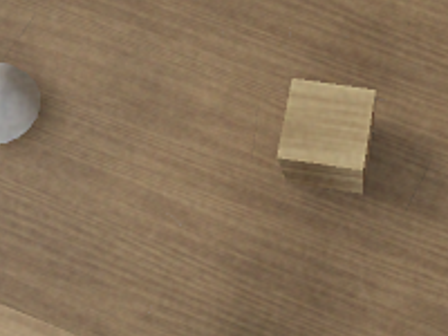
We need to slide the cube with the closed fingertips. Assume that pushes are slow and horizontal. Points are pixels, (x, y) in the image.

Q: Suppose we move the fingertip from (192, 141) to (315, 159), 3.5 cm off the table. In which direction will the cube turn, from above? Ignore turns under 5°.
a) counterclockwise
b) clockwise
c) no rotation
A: a
